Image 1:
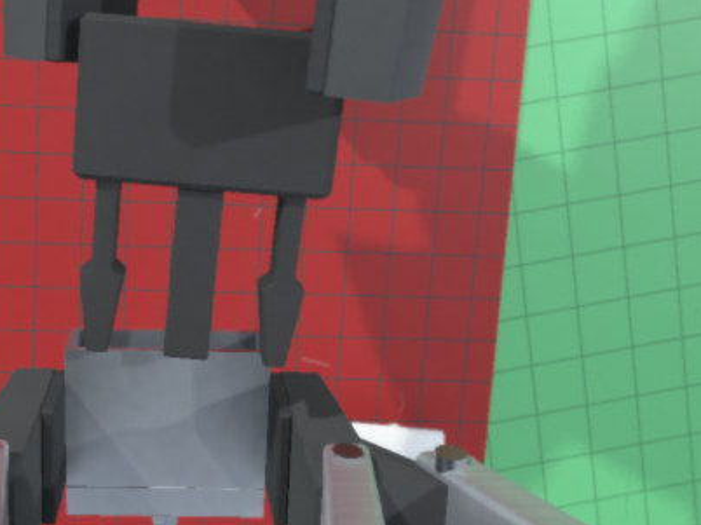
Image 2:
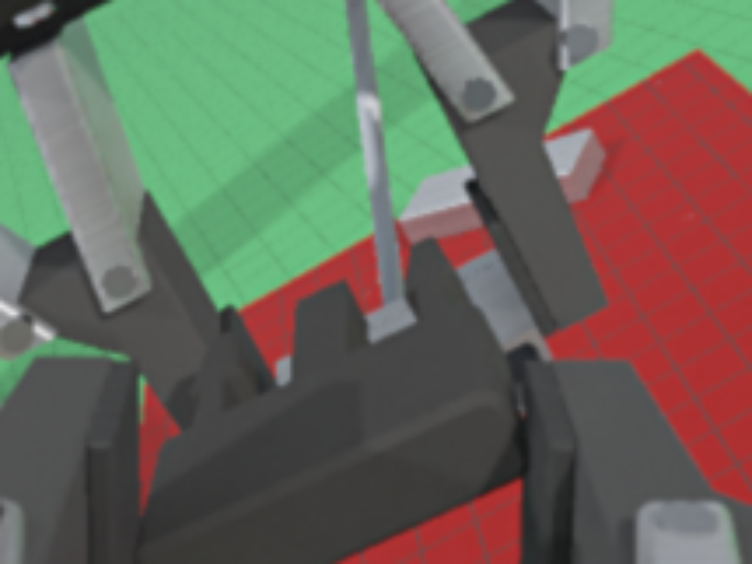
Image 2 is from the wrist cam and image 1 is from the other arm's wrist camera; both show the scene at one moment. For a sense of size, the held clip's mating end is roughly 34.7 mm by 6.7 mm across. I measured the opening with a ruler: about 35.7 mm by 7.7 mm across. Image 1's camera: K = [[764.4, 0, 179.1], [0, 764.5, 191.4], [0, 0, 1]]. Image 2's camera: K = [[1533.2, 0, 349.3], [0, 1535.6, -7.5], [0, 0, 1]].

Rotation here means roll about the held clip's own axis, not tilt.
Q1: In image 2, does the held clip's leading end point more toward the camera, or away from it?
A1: Away
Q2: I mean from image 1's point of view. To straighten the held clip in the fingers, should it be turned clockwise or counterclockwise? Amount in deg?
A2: 27° clockwise
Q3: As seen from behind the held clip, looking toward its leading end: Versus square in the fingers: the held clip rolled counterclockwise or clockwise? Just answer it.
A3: Counterclockwise
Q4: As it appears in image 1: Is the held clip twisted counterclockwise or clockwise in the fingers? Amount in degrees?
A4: 27° counterclockwise
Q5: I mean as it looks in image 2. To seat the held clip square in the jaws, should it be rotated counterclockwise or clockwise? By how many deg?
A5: 27° clockwise
